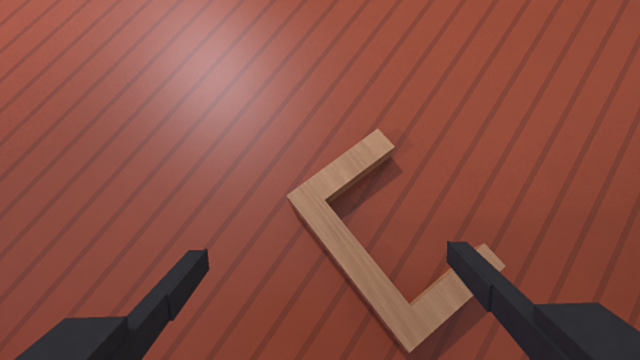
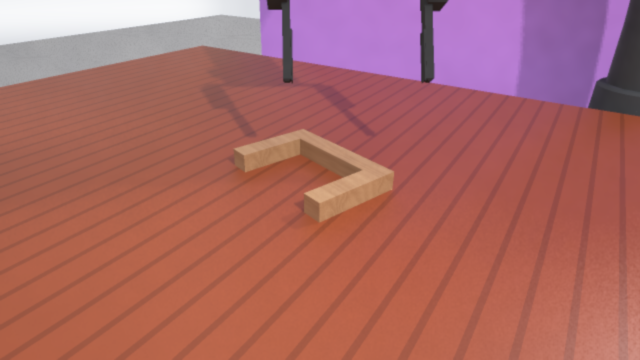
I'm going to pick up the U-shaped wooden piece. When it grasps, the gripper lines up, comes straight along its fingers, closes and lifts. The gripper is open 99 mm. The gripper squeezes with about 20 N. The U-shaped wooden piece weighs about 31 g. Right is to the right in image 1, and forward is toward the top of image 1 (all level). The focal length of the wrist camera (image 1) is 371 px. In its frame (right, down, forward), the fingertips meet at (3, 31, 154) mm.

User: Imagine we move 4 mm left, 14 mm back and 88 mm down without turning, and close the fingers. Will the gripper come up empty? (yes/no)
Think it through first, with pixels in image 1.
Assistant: Open fingertips: (243, 299) and (401, 294)
Their height above the table: -19 mm
Way in: a finger hits the U-shaped wooden piece at (417, 340).
Answer: yes

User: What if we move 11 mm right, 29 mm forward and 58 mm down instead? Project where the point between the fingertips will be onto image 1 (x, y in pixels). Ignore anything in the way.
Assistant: (346, 218)

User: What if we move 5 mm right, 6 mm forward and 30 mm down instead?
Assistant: (336, 251)
